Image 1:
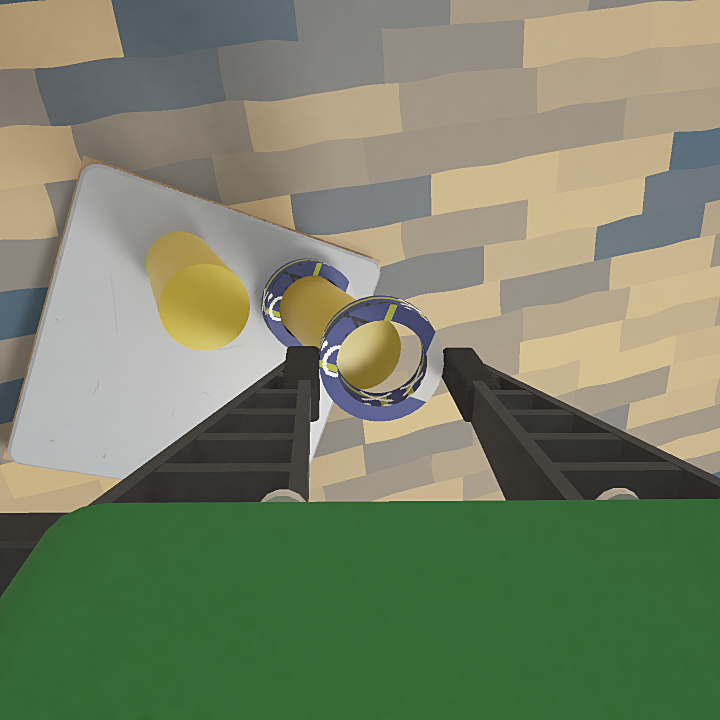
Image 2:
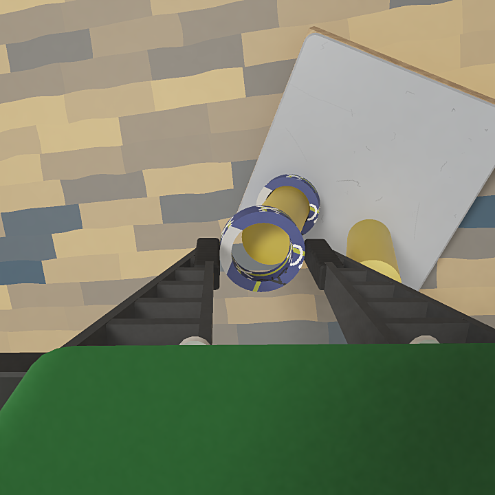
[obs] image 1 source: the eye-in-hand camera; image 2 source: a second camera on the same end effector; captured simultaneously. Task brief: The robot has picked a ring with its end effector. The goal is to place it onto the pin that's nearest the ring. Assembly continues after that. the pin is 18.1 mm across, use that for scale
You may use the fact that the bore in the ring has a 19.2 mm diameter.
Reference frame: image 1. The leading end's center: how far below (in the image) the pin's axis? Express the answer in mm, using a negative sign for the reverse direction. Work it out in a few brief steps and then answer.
Leading end at (378, 352), pin at (364, 352)
Gap along the axis ≈ 3.9 mm
Pushed straight on, it lands at (372, 347)
Its miss has a component of 3.6 px up in the image
Scale that way ≈ 4.19 px/mm
Offset = 3.6 / 4.19 = 0.9 mm
Final answer: -0.9

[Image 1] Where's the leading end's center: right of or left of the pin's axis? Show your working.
Leading end at (378, 352), pin at (364, 352)
Gap along the axis ≈ 3.9 mm
Pushed straight on, it lands at (372, 347)
Its miss has a component of 7.8 px right
Scale that way ≈ 4.14 px/mm
Offset = 7.8 / 4.14 = 1.9 mm
Final answer: right

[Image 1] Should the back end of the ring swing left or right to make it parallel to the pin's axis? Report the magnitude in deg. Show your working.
Leading end at (378, 352)
10 mm back along its center line: (382, 368)
If it were straight, that would be at (396, 367)
The difference has a component of 12.9 px left
At about 4.48 px/mm, that's 12.9 / 4.48 = 2.9 mm
Its back end leans asin(2.9 / 10) = 17° that way, so its leading end points right
Final answer: 17° right

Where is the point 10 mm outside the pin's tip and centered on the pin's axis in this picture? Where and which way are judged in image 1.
(381, 366)

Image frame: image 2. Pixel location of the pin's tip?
(268, 239)

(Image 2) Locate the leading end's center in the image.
(260, 244)

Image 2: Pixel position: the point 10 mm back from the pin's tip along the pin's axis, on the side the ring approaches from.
(262, 248)

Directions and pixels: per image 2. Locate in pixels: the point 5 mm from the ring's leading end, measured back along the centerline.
(261, 250)

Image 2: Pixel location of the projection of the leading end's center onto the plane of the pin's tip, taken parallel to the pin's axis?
(262, 241)

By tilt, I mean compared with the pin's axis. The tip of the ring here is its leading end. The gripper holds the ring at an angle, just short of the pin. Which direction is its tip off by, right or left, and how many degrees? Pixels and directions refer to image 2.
Left, 17 degrees

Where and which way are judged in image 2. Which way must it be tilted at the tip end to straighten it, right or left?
right
